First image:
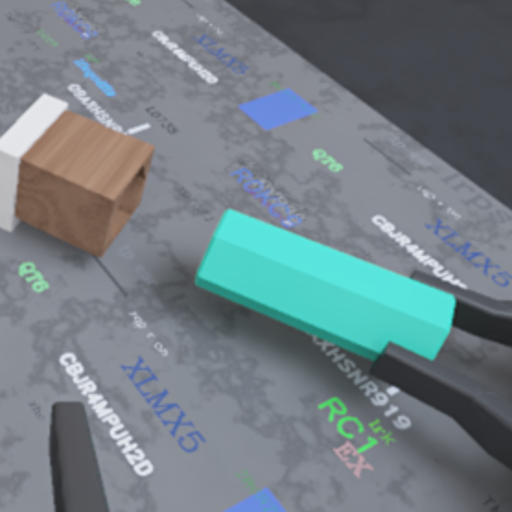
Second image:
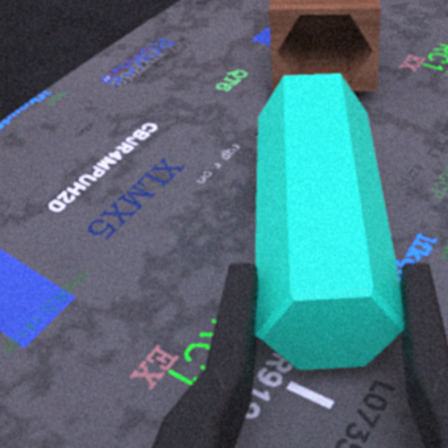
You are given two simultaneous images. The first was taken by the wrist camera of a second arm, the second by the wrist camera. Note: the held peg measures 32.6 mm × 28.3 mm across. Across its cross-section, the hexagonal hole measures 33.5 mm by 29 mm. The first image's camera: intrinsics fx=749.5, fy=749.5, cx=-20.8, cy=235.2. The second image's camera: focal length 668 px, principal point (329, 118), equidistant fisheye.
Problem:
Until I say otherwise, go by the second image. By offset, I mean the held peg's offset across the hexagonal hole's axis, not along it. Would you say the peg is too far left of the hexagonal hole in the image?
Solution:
Yes
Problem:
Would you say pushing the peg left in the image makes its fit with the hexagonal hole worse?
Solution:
Yes
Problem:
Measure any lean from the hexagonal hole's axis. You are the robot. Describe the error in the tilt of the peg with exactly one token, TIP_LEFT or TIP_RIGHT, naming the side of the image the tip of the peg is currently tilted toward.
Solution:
TIP_LEFT
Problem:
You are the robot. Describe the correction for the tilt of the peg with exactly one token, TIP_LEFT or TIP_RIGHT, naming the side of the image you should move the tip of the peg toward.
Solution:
TIP_RIGHT
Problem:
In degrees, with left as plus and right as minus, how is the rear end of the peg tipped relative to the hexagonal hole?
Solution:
-3°
